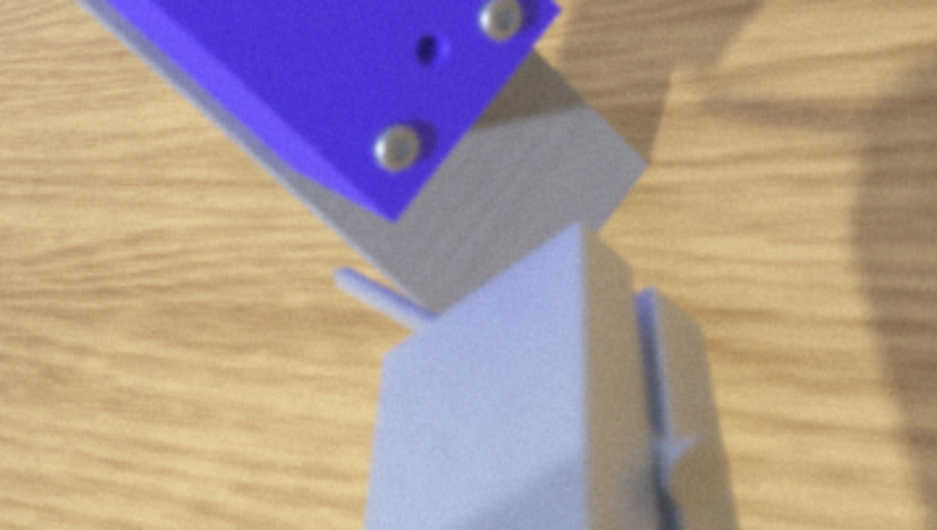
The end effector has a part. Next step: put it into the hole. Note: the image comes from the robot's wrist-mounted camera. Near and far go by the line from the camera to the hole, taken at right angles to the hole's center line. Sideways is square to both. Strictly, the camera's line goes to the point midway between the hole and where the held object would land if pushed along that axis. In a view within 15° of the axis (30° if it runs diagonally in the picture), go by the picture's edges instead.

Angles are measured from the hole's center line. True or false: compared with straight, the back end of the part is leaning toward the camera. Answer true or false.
true
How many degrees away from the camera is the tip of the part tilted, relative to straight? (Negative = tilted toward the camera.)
4°
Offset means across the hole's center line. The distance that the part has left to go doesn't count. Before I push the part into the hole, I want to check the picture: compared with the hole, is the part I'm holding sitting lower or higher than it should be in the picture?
lower
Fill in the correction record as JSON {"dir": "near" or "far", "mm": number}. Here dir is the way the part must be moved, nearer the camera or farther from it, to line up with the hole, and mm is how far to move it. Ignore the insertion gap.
{"dir": "far", "mm": 1}
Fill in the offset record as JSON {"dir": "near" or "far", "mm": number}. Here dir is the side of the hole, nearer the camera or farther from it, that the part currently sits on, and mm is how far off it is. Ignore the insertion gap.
{"dir": "near", "mm": 1}
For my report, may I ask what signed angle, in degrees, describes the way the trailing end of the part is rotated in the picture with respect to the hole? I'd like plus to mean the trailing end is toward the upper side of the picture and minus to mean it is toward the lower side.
+2°
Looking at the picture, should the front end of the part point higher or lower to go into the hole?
higher
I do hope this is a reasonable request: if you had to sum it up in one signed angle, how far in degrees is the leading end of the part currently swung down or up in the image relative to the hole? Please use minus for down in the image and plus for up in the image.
-2°
